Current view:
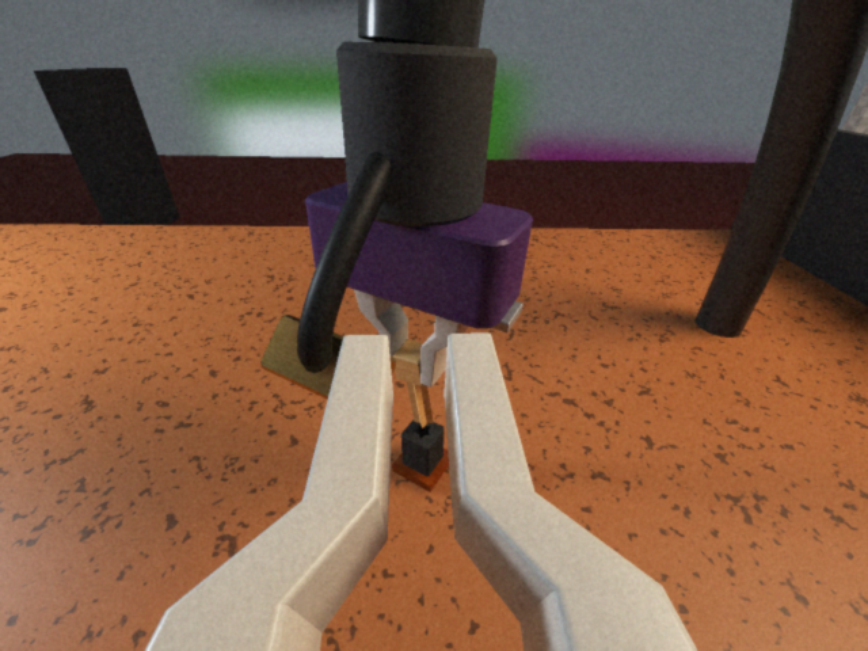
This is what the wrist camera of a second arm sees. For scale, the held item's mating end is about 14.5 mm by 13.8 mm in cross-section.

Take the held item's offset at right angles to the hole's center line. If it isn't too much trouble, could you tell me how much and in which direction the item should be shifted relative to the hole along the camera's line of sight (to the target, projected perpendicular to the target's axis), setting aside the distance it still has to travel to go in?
4 mm toward the camera

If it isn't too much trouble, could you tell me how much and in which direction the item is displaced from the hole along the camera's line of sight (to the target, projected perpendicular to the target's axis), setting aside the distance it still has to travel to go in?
4 mm away from the camera

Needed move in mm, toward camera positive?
4 mm

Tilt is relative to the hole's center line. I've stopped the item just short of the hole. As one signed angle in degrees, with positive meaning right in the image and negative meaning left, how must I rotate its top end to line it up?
7°
